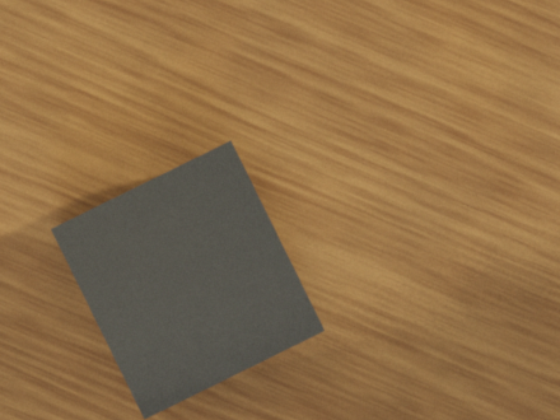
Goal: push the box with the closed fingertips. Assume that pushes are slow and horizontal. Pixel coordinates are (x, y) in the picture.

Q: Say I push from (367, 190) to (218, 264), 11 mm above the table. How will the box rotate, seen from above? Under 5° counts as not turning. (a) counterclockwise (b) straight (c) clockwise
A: b
